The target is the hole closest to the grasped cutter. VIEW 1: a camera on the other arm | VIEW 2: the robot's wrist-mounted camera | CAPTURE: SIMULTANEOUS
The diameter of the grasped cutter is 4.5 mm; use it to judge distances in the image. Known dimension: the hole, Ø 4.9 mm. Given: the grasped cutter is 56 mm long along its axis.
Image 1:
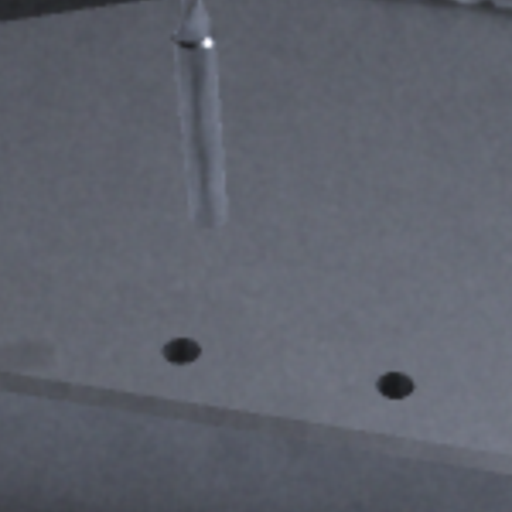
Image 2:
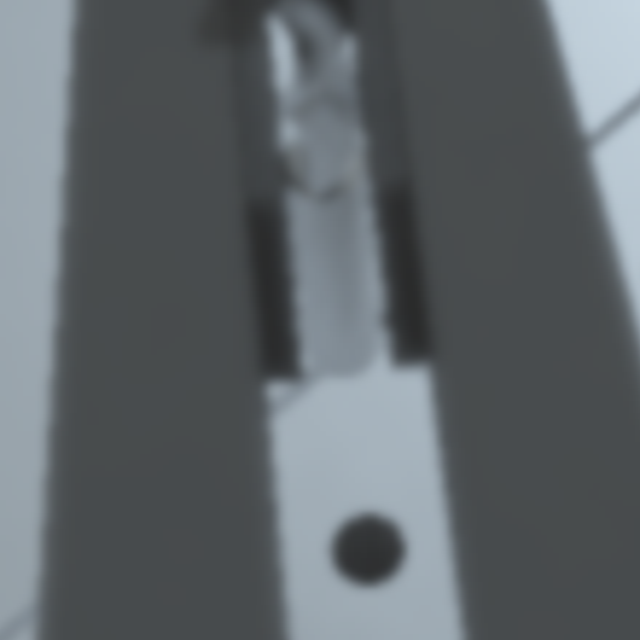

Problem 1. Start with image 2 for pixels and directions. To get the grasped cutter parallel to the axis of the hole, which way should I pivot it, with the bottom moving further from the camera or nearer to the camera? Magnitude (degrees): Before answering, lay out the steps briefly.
If it were straight, the grasped cutter would be seen about 23° from end-on
It's seen about 23° from end-on
Its top leans 23 - 23 = 0°
Answer: 0°

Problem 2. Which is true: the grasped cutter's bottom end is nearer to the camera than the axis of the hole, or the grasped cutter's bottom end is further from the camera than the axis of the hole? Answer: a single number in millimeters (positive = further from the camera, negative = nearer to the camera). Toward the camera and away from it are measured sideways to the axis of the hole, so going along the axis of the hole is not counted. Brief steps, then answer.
Image 2: bottom at [343, 346], hole at [368, 549]
Image 1: bottom at [208, 219], hole at [181, 351]
Let g be the gap along the axis, d the offset away from image 2's camera, and s the offset to the right in image 2
s ≈ -0.2 mm
In image 2 it looks 11.8 mm out along the axis: 0.34 g + 0.94 d = 11.8
In image 1 it looks 15.4 mm out along the axis: 0.72 g + 0.39 d - 0.57 s = 15.4
Solving: g = 17.9 mm, d = 6.1 mm
Answer: 6.1

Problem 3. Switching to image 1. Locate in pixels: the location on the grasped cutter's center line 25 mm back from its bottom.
[193, 34]

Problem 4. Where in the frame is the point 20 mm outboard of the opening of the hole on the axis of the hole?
[168, 227]

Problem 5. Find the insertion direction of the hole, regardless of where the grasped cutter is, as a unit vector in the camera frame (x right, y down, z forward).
[-0.07, 0.64, 0.77]

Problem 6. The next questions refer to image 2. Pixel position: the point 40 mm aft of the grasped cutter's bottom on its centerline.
[308, 23]

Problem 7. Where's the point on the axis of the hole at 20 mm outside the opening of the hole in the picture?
[355, 429]

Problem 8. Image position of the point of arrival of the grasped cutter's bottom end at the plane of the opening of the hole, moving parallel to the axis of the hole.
[355, 457]

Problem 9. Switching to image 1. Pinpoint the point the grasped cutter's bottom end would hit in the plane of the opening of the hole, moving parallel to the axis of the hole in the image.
[218, 328]

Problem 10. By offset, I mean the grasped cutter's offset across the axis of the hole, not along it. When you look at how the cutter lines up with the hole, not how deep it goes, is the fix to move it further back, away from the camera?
No

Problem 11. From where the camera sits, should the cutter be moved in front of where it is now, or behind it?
in front

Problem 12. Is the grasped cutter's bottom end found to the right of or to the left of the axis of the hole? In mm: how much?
Right, 4.9 mm

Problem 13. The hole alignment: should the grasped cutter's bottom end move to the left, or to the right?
Left
